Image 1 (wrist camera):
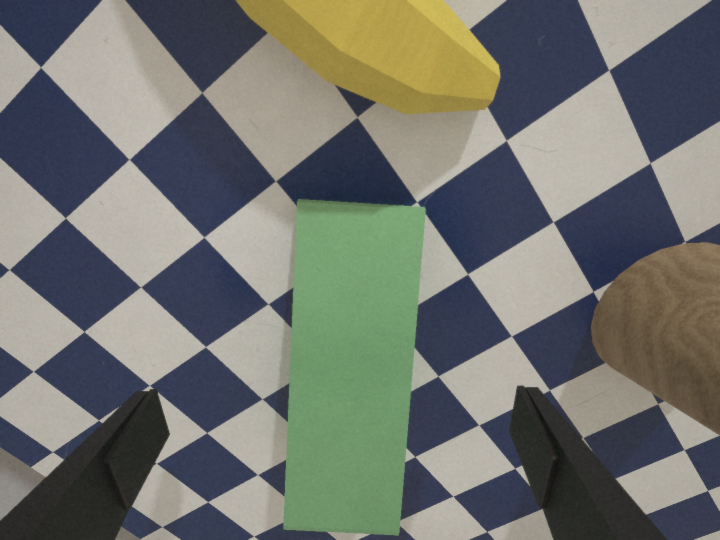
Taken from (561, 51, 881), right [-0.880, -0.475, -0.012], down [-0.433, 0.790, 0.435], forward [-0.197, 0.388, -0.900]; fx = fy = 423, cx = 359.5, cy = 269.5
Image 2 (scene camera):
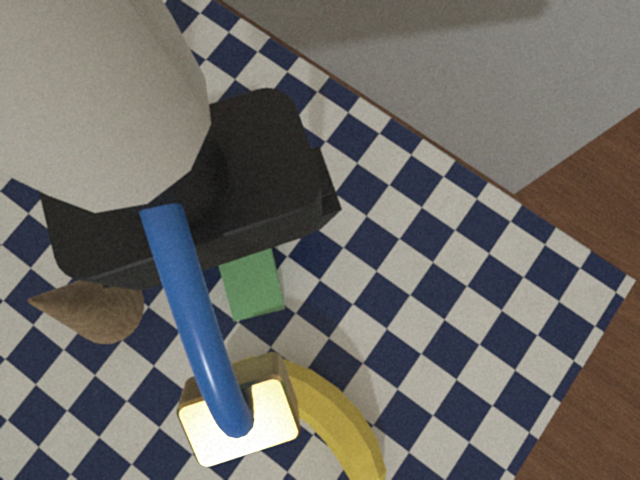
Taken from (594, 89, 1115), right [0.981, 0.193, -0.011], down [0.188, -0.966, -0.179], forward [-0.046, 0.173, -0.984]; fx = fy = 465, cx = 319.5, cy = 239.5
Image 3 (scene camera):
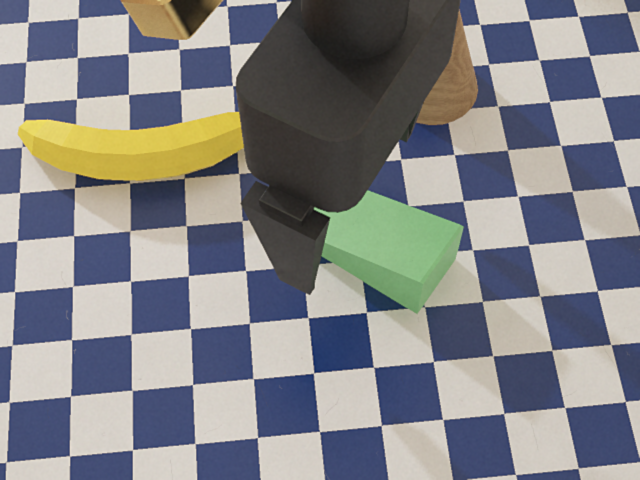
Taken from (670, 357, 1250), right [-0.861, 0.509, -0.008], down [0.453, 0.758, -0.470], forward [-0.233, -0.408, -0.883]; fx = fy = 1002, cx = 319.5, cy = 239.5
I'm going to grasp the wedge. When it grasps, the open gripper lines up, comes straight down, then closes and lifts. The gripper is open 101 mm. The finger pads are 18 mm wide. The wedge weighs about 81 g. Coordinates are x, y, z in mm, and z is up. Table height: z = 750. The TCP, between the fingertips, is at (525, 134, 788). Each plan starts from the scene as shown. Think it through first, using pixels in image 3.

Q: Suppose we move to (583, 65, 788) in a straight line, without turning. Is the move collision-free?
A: Path of the gripper's tip: (347, 205) to (190, 160)
Height above the table: 38 mm to 38 mm
Nothing is in the way.
Answer: Yes

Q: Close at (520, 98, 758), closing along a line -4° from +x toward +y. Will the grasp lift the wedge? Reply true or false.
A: Open fingertips: (241, 216) and (399, 149)
Their height above the table: 8 mm
Way in: clear.
The fingers overlap it by 6 mm from their tips.
They meet a corner or a slope.
That's too steep for friction to hold.
Answer: false

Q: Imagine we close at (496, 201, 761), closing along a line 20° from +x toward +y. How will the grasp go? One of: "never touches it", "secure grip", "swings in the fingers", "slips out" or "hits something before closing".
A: Open fingertips: (402, 370) and (511, 235)
Their height above the table: 11 mm
Way in: clear.
Between the pads: nothing. They close 6 mm to the side of it.
Answer: never touches it

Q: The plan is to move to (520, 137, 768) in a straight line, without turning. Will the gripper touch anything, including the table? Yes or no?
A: Path of the gripper's tip: (347, 205) to (357, 224)
Height above the table: 38 mm to 18 mm
Nothing is in the way.
Answer: No

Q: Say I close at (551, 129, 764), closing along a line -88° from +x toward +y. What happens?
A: Open fingertips: (255, 176) and (353, 313)
Their height above the table: 14 mm
Way in: clear.
The fingers overlap it by 4 mm from their tips.
They meet a corner or a slope.
That's too steep for friction to hold.
Answer: It slips out as the fingers close.

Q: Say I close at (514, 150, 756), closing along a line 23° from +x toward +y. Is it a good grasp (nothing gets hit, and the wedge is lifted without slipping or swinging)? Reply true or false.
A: Open fingertips: (324, 316) and (428, 185)
Their height above the table: 6 mm
Way in: clear.
The fingers overlap it by 23 mm from their tips.
Width at the pads: 40 mm
Once gripped, the pads press on it head-on.
Weight: about 81 g
Center of mass: (379, 240), 1 mm horizontally from the middle of where it's gripped
The pads can hold that.
Answer: true

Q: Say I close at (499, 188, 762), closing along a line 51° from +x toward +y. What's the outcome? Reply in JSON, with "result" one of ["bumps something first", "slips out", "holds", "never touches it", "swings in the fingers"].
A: Open fingertips: (432, 372) and (448, 204)
Their height above the table: 12 mm
Way in: clear.
The fingers overlap it by 26 mm from their tips.
They meet a corner or a slope.
That's too steep for friction to hold.
Answer: {"result": "slips out"}

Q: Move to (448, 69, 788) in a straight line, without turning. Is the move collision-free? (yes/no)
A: Path of the gripper's tip: (347, 205) to (404, 62)
Height above the table: 38 mm to 38 mm
After 47 mm, a finger hits the wooden cone at (421, 63).
Answer: no
